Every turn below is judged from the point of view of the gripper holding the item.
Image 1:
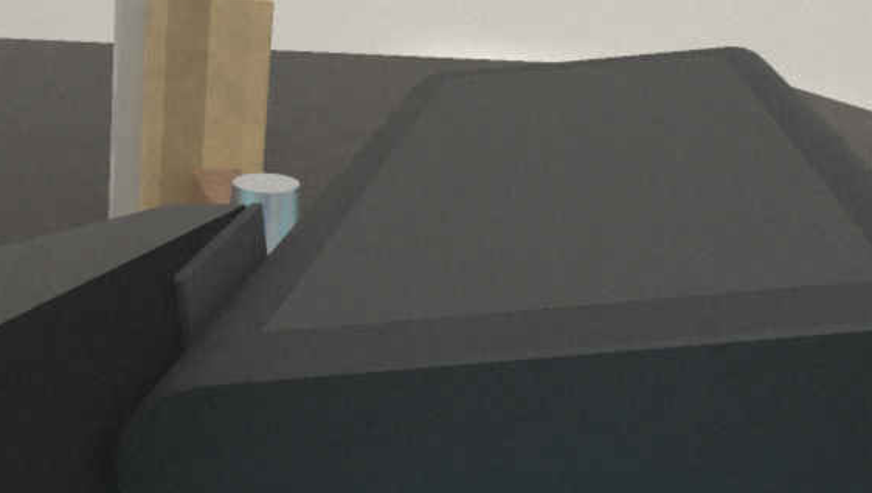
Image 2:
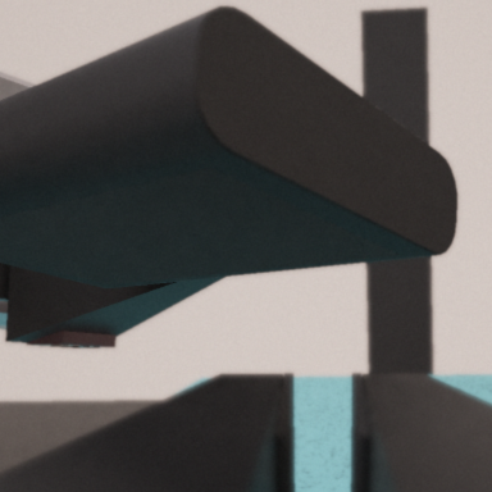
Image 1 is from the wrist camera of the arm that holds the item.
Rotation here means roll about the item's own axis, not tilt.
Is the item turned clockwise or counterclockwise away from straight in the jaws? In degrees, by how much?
counterclockwise, 5°
